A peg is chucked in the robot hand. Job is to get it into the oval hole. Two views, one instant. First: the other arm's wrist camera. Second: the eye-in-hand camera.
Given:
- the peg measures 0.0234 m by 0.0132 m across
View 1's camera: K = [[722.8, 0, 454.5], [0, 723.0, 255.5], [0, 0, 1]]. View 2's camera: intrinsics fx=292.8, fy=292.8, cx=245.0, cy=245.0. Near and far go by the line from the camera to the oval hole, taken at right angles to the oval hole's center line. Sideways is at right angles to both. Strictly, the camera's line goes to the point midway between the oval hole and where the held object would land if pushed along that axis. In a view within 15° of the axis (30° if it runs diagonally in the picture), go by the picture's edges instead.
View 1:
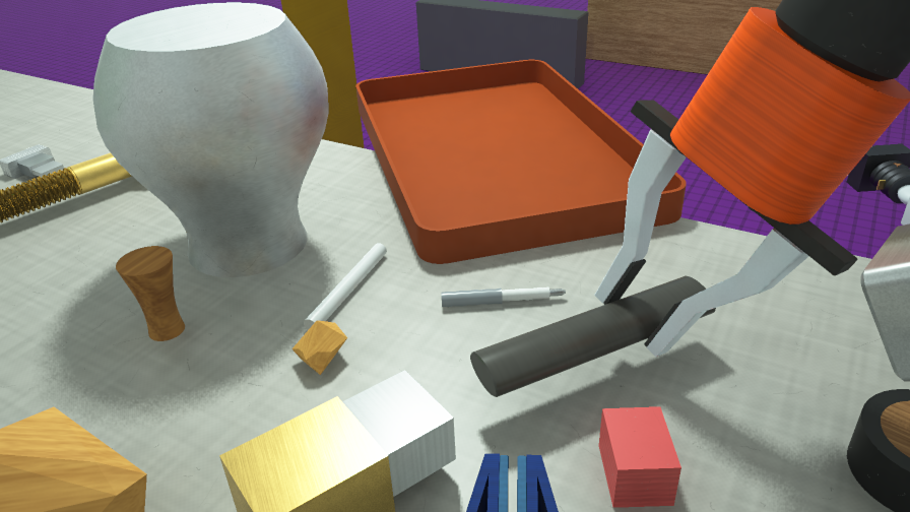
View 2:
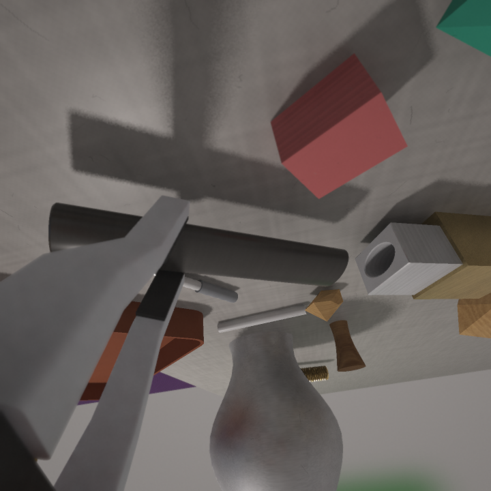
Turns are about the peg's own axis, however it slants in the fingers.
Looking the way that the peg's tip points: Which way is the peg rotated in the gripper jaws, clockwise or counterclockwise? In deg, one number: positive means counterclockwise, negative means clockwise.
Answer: -10.8
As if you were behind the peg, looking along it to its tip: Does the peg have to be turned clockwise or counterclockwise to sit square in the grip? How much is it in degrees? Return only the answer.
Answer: Counterclockwise, 10.8 degrees
